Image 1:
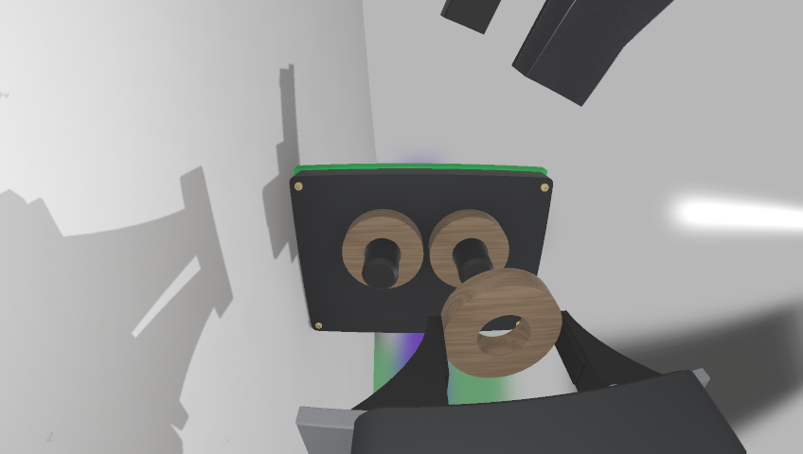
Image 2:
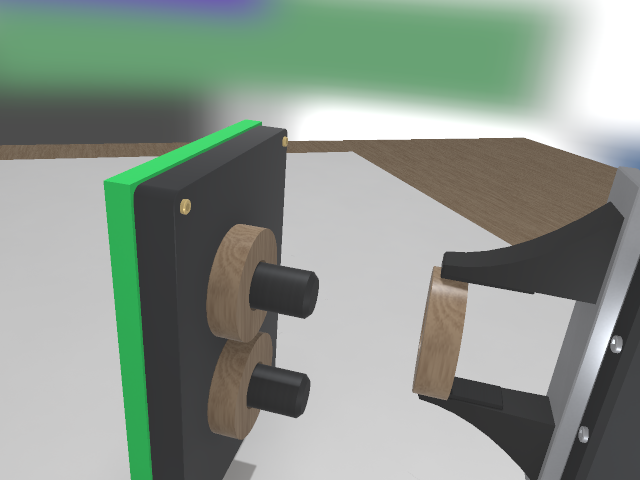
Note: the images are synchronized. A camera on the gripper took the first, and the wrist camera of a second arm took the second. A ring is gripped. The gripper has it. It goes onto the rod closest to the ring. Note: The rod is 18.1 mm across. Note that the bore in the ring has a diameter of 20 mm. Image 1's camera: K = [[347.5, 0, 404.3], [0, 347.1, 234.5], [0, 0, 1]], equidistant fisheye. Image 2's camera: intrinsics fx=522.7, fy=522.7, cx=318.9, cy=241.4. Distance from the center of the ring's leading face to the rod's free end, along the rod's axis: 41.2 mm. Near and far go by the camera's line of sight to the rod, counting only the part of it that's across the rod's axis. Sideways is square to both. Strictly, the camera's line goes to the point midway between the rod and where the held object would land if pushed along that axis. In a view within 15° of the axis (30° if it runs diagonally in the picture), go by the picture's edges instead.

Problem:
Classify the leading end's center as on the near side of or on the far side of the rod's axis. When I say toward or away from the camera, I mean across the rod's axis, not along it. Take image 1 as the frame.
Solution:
near side
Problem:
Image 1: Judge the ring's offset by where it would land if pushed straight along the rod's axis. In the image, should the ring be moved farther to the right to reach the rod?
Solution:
No
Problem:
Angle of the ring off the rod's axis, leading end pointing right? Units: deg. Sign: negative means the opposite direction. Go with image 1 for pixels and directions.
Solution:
0
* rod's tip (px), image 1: [477, 275]
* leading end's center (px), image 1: [497, 317]
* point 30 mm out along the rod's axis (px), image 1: [490, 313]
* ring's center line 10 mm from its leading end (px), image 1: [503, 334]
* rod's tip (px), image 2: [314, 296]
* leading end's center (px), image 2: [422, 328]
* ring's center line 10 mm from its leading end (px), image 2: [451, 333]
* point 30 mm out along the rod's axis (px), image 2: [393, 311]
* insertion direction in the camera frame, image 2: [-0.97, -0.17, 0.20]
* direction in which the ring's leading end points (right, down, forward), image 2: [-0.97, -0.17, 0.20]
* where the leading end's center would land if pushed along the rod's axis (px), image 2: [309, 305]
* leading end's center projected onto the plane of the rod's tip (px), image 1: [478, 263]
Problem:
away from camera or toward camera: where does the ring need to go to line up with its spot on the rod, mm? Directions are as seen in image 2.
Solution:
away from camera, 5.7 mm
